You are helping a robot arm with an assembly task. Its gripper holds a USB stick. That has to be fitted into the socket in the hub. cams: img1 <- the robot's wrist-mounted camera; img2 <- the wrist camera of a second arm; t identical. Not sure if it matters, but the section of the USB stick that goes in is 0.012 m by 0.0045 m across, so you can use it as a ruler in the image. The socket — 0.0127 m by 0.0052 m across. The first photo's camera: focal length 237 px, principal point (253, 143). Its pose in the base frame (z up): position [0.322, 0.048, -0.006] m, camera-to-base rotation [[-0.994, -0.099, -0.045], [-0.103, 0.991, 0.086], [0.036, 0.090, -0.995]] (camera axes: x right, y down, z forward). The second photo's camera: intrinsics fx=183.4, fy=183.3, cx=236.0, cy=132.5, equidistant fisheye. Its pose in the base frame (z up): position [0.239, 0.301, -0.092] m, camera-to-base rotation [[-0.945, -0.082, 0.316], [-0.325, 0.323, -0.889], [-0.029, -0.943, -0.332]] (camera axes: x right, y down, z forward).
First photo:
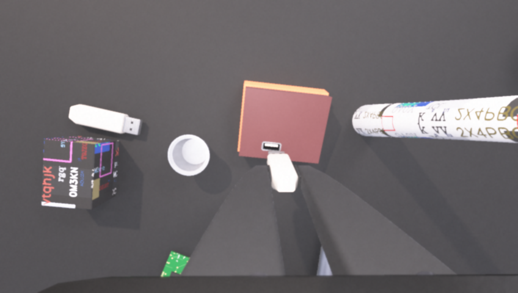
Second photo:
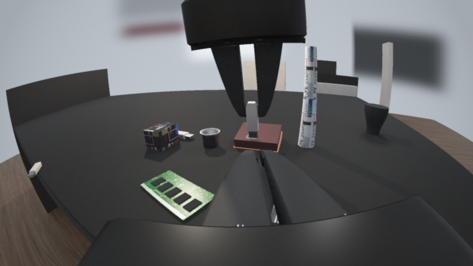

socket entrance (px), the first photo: (271, 146)
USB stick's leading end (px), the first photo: (276, 154)
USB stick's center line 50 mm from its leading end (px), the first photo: (285, 185)
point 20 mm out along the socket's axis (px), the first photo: (273, 156)
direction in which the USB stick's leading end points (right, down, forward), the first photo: [-0.02, -0.30, 0.95]
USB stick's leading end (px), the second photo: (253, 137)
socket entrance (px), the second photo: (251, 137)
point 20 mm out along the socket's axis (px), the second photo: (250, 124)
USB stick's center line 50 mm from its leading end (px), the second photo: (251, 103)
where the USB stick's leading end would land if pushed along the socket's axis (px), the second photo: (253, 139)
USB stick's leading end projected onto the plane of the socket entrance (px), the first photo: (275, 152)

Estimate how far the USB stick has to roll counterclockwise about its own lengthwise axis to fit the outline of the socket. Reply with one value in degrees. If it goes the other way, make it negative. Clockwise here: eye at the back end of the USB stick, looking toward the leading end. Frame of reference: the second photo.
-6

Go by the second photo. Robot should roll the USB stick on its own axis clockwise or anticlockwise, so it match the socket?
clockwise

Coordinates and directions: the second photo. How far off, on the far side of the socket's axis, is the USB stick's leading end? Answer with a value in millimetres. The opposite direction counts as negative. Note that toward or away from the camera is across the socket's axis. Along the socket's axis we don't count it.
-5

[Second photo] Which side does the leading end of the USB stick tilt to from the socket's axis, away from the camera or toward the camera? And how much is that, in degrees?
0°

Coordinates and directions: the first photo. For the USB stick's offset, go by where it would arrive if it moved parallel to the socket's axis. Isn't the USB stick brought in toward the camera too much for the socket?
No

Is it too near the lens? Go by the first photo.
No
